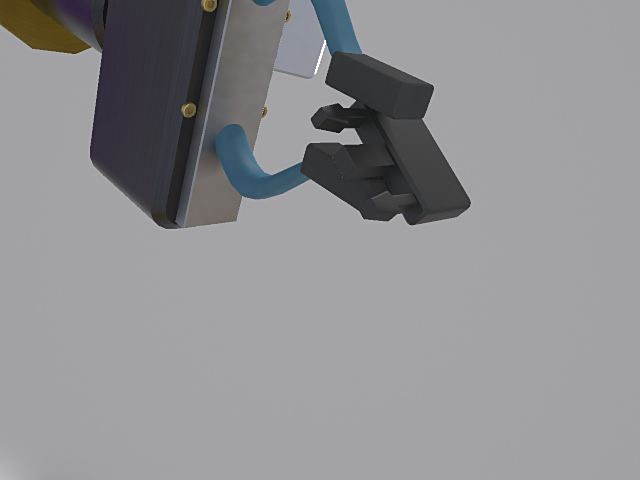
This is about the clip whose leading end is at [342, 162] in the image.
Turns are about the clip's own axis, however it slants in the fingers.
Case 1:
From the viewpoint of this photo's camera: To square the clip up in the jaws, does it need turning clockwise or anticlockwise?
Anticlockwise
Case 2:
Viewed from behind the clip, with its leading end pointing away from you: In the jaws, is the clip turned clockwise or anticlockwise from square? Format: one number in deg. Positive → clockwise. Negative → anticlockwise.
-30
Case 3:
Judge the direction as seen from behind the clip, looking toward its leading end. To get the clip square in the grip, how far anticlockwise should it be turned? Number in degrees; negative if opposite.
-30
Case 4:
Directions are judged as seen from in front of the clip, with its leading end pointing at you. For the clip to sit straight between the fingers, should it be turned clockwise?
No
